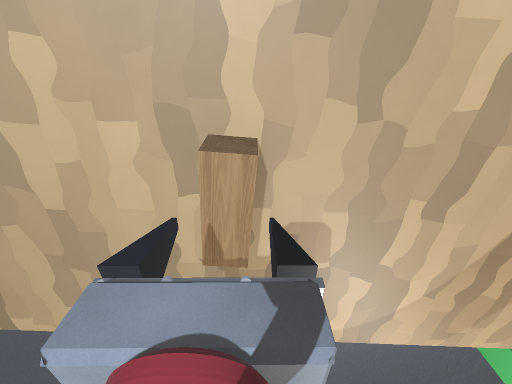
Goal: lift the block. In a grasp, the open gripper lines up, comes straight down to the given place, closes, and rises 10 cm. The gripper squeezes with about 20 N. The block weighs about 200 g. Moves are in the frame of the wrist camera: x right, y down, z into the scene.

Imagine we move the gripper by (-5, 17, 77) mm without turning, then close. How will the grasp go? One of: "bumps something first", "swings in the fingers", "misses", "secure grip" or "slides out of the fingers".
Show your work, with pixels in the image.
Open fingertips: (198, 229) and (259, 229)
Their height above the table: 46 mm
Way in: clear.
The fingers overlap it by 3 mm from their tips.
Width at the pads: 50 mm
Once gripped, the pads press on it head-on.
Weight: about 200 g
Center of mass: (228, 204), 16 mm horizontally from the middle of where it's gripped
The pads can hold that.
Answer: secure grip
